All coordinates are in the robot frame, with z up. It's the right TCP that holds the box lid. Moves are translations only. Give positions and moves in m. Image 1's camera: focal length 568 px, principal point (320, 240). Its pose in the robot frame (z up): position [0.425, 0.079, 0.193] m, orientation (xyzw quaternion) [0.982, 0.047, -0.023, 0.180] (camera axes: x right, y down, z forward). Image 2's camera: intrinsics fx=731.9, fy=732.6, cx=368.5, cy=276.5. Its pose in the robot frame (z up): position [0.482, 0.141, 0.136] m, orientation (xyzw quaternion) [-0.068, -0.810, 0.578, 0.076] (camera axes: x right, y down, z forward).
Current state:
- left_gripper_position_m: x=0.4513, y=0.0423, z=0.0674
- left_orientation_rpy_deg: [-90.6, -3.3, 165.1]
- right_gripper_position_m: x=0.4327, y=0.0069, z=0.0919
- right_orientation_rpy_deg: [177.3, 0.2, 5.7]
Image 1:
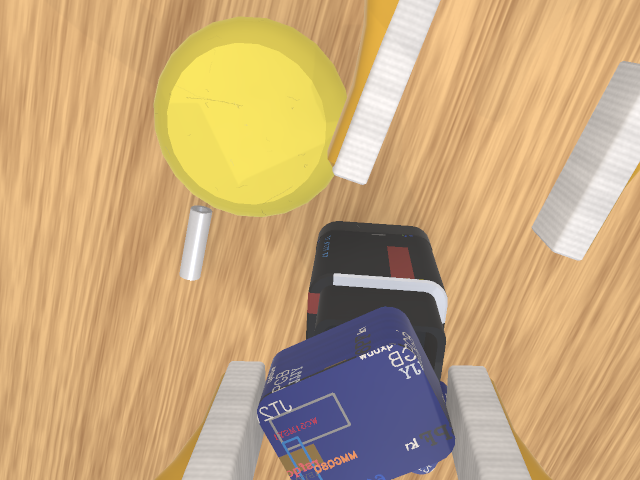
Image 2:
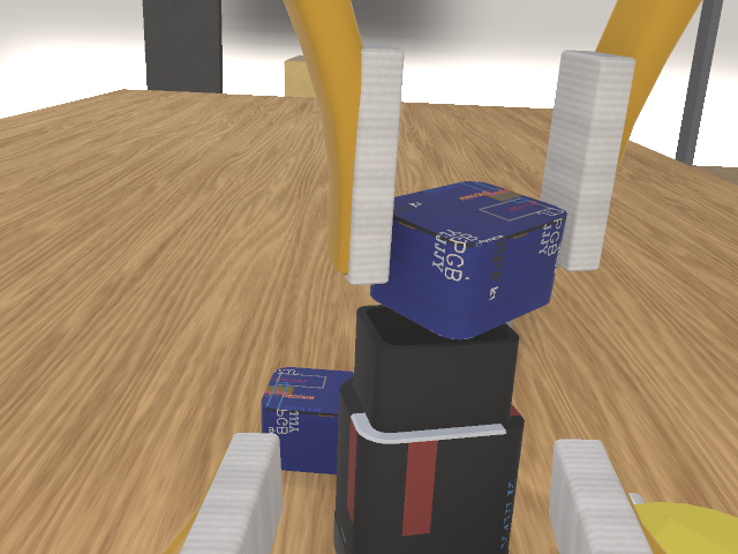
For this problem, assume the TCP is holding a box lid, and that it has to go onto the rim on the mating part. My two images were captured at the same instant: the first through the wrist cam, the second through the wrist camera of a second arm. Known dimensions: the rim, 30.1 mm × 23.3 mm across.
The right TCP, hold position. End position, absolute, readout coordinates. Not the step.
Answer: x=0.4327, y=0.0069, z=0.0919
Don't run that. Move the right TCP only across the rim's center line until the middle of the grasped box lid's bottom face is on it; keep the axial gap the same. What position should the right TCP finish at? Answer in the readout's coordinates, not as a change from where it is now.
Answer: x=0.4377, y=0.0067, z=0.0919
